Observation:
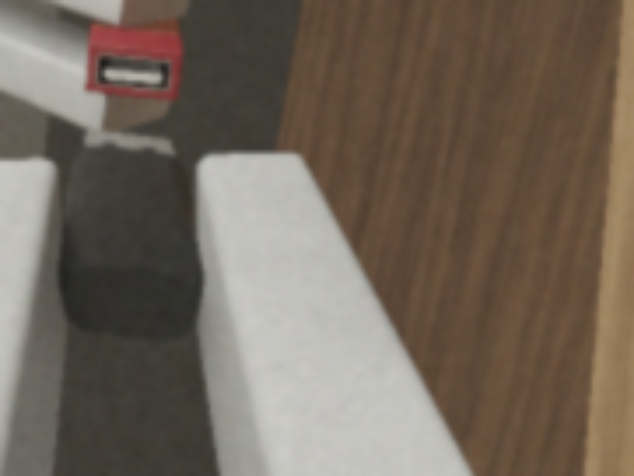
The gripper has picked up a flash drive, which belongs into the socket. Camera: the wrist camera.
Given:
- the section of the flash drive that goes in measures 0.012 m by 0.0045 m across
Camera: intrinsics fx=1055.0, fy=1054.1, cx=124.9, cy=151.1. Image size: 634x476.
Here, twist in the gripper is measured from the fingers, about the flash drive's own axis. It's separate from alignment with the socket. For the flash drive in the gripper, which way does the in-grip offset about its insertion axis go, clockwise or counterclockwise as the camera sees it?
clockwise

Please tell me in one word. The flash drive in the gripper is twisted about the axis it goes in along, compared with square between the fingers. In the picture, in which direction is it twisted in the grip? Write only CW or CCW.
CW

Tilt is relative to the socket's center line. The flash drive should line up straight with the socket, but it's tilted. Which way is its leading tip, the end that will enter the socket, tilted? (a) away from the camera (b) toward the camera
a

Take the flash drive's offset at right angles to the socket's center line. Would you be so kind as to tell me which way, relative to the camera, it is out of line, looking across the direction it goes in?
Away from the camera
